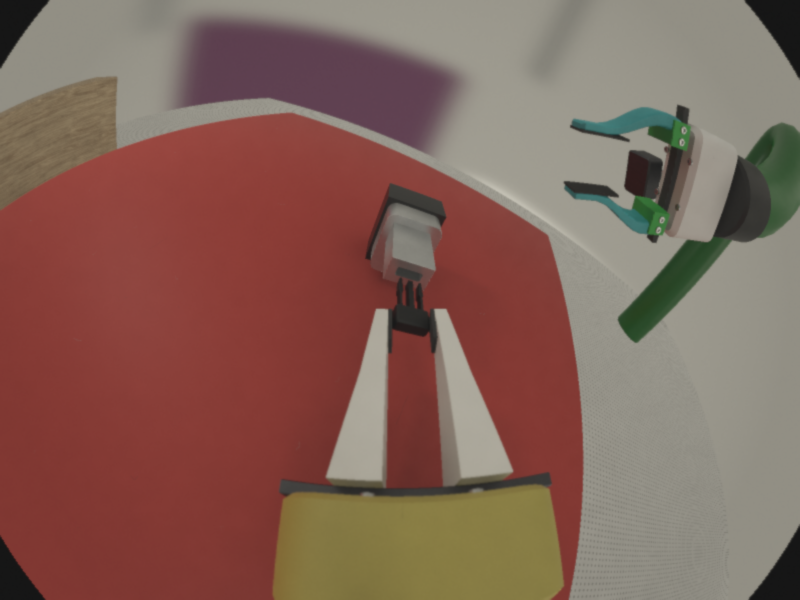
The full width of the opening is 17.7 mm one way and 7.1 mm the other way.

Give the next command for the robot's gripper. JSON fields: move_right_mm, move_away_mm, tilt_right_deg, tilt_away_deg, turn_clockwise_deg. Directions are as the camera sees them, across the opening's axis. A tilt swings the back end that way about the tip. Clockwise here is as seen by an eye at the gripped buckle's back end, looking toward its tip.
{"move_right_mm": 0.1, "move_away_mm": -4.2, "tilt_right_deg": -1, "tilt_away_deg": 2, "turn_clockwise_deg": 1}
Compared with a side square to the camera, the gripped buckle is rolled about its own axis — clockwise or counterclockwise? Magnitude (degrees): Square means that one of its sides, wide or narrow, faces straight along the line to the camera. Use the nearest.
clockwise, 24 deg
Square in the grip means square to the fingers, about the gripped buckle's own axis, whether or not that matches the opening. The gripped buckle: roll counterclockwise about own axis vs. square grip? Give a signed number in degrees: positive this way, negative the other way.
-20
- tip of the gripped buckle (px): [409, 283]
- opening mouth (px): [408, 274]
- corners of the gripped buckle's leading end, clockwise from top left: [399, 277], [421, 283], [417, 289], [396, 283]
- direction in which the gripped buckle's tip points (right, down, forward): [0.00, -0.66, 0.75]
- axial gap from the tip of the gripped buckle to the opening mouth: 4.3 mm
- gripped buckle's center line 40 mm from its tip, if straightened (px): [410, 330]
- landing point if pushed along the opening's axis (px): [408, 279]
